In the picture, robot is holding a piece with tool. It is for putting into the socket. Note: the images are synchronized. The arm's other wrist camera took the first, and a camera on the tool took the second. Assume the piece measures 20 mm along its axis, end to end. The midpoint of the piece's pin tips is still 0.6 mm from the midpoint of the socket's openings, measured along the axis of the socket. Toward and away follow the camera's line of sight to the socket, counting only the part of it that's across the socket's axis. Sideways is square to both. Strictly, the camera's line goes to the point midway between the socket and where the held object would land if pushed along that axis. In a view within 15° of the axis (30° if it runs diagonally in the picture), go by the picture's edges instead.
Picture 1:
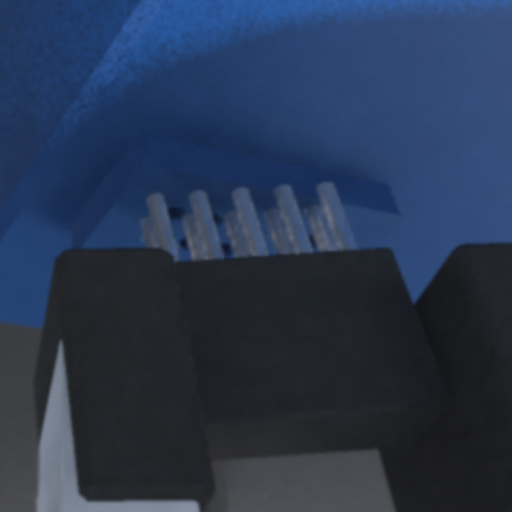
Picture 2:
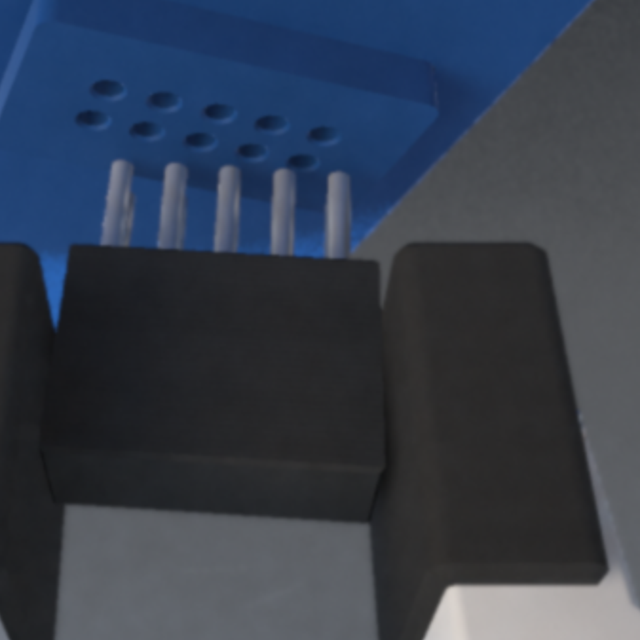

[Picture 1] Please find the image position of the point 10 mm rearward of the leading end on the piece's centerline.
(268, 312)

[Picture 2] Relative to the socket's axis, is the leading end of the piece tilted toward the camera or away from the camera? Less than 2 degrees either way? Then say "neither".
Away

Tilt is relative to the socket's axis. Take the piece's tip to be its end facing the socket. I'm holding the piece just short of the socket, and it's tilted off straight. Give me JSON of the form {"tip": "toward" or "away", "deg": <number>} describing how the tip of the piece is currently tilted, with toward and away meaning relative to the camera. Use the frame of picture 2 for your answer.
{"tip": "away", "deg": 4}

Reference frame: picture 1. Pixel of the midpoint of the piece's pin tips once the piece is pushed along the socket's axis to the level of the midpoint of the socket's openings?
(233, 198)

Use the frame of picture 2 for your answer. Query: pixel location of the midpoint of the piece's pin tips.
(230, 187)

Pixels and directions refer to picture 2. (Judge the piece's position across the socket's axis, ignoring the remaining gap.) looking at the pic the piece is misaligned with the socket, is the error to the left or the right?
to the right

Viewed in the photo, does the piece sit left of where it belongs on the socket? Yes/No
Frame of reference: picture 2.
No

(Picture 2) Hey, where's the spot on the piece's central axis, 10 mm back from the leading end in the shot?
(221, 326)

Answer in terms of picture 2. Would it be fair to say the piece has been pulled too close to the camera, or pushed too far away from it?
pushed

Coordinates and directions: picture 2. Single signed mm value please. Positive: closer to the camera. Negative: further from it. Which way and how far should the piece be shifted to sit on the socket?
6.1

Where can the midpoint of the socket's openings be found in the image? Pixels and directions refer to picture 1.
(235, 239)

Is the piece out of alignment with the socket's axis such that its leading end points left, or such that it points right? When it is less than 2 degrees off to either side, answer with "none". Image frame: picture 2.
Right

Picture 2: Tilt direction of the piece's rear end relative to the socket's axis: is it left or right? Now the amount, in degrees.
Left, 3 degrees

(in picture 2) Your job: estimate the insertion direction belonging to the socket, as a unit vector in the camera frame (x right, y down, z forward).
[0.02, -0.79, 0.61]

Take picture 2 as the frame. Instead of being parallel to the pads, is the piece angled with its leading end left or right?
Right

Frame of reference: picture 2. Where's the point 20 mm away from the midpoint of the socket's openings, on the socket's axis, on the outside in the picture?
(200, 450)

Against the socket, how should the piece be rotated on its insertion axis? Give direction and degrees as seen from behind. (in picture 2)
Clockwise 20°

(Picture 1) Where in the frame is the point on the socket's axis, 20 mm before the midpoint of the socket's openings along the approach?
(294, 458)

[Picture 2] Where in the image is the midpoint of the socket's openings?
(209, 128)

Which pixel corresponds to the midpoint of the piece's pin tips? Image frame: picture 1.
(235, 204)

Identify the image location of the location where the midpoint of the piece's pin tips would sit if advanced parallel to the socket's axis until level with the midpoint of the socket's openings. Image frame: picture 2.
(230, 179)

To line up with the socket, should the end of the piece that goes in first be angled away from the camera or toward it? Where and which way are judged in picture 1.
away
